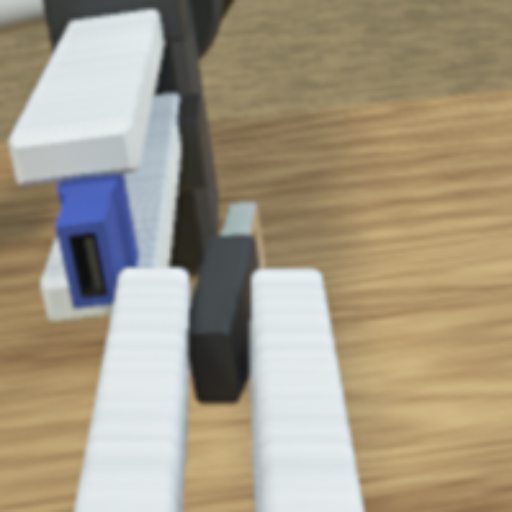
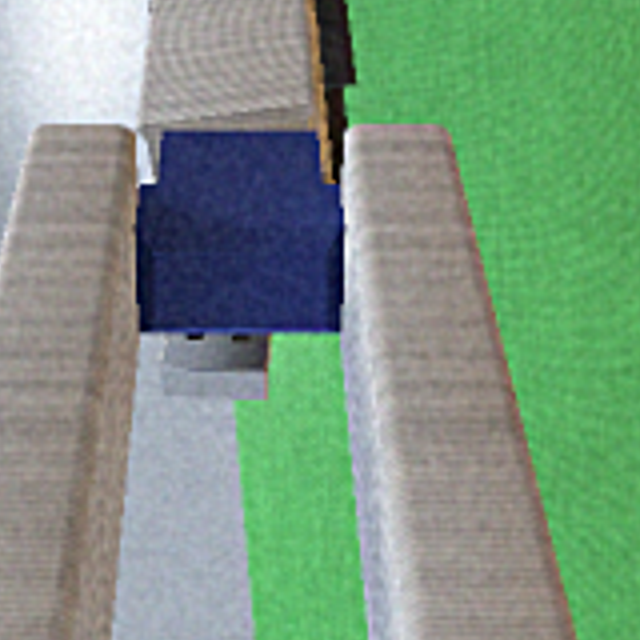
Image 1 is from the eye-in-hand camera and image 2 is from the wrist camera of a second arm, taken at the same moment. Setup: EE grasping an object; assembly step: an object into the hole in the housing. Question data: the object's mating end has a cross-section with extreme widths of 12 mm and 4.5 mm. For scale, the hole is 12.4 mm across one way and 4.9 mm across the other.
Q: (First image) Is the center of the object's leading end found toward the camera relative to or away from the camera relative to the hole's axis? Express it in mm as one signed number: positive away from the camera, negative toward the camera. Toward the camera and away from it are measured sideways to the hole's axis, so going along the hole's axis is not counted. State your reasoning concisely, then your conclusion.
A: The first image: tip at (248, 234), hole at (88, 266)
The second image: tip at (214, 385), hole at (240, 165)
Let g be the gap along the axis, d the offset away from the first image's camera, and s the offset to the right in the first image
s ≈ 26.6 mm
In the first image it looks -11.7 mm out along the axis: 0.46 g + 0.88 d - 0.14 s = -11.7
In the second image it looks -2.9 mm across the axis (right is positive): 0.97 d + 0.25 s = -2.9
Solving: g = 1.5 mm, d = -9.8 mm
Final answer: -9.8
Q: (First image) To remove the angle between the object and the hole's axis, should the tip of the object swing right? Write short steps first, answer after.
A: Tip at (248, 234)
30 mm back along its center line: (221, 337)
If it were straight, that would be at (252, 321)
The difference has a component of 28.6 px left
At about 6.9 px/mm, that's 28.6 / 6.9 = 4.1 mm
Its back end leans asin(4.1 / 30) = 8° that way, so its tip points right
Final answer: No
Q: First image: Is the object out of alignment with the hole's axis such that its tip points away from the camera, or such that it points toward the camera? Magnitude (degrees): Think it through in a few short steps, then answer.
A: If it were straight, the object would be seen about 25° from end-on
It's seen about 31° from end-on
Its back end leans 31 - 25 = 6° away from the camera, so its tip points toward the camera
Final answer: Toward, 6 degrees
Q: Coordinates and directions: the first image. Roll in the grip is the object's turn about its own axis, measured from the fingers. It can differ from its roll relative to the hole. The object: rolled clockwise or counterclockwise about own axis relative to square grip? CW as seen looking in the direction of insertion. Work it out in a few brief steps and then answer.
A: Across its tip, its midline runs from (235, 234) to (261, 233)
Square in the fingers, that would run from (234, 232) to (261, 235)
So it's rolled about 8° counterclockwise
Final answer: Counterclockwise
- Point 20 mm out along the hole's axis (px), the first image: (73, 323)
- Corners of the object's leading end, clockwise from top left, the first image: (230, 203), (256, 201), (265, 264), (239, 264)
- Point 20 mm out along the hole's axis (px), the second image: (240, 83)
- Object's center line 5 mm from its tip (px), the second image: (218, 353)
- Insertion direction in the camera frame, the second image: [0.00, 0.40, -0.92]
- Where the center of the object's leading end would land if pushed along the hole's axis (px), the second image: (214, 391)
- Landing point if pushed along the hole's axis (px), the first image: (247, 230)
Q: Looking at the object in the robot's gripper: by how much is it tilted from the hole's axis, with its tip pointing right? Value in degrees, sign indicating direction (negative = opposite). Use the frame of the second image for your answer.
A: -4
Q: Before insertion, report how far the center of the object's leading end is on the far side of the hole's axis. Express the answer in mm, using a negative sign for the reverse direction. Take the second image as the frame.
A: +28.2
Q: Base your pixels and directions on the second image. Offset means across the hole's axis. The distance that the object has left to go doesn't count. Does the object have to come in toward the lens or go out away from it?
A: in
